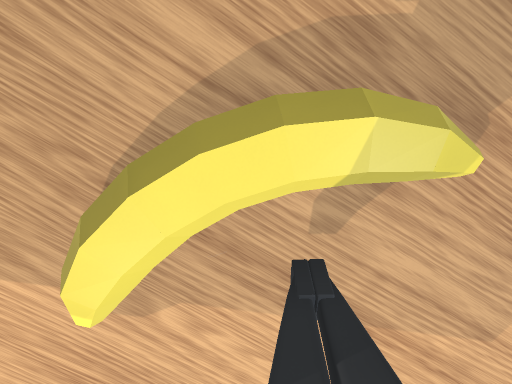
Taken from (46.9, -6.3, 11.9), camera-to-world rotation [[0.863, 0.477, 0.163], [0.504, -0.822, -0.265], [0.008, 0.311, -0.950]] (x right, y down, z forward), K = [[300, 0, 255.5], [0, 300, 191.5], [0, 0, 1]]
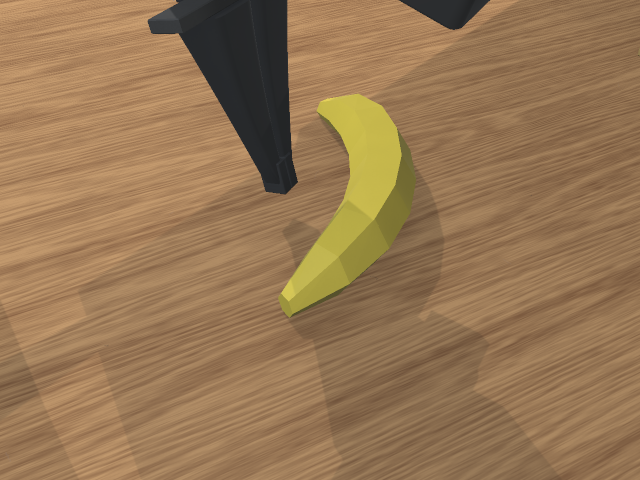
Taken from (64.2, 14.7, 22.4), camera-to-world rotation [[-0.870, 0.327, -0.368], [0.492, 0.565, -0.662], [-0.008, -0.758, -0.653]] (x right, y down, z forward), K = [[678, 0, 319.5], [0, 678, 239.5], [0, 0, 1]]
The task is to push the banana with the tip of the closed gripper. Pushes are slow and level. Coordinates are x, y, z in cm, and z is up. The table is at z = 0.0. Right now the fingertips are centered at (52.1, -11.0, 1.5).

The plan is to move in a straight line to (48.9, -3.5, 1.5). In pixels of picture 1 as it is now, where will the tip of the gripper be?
(353, 43)

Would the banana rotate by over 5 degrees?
Yes
